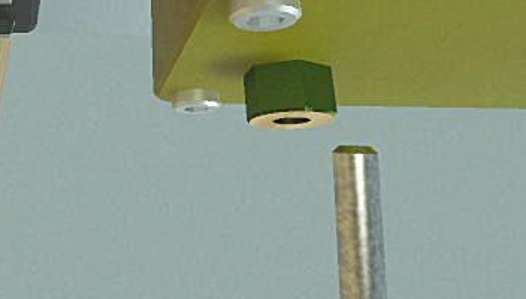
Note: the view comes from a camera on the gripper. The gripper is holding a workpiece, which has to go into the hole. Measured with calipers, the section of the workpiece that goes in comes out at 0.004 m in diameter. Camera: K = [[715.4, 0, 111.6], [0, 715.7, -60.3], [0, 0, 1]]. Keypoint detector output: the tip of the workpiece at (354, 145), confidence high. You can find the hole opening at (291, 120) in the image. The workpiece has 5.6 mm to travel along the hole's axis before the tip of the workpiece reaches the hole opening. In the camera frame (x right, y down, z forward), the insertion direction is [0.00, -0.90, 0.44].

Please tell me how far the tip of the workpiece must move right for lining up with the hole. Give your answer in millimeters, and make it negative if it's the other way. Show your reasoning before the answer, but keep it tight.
Leading end at (354, 145), hole at (291, 120)
Gap along the axis ≈ 5.6 mm
Pushed straight in, it lands at (345, 85)
Its miss has a component of 57.9 px right
Scale that way ≈ 9.82 px/mm
Offset = 57.9 / 9.82 = 5.9 mm
Answer: -5.9
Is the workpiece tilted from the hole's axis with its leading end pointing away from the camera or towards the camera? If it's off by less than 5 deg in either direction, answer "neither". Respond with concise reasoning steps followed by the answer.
If it were straight, the workpiece would be seen about 81° from end-on
It's seen about 93° from end-on
Its back end leans 93 - 81 = 12° away from the camera, so its leading end points towards the camera
Answer: Towards
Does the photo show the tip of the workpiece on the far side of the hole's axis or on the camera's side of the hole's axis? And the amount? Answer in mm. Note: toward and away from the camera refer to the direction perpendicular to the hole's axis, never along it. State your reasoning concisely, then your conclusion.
Leading end at (354, 145), hole at (291, 120)
Gap along the axis ≈ 5.6 mm
Pushed straight in, it lands at (345, 85)
Its miss has a component of 31.2 px towards the camera
Scale that way ≈ 2.12 px/mm
Offset = 31.2 / 2.12 = 14.7 mm
Answer: Camera's side, 14.7 mm
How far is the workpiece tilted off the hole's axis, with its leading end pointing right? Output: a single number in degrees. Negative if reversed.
4
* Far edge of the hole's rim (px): (292, 124)
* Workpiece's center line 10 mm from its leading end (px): (361, 262)
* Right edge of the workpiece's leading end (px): (370, 146)
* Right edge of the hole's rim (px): (310, 119)
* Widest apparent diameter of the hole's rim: 38 px
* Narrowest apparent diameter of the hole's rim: 8 px
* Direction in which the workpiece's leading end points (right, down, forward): [0.02, -0.97, 0.23]
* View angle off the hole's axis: 79 deg
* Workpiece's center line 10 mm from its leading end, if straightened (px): (371, 265)
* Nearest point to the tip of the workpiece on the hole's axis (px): (296, 171)
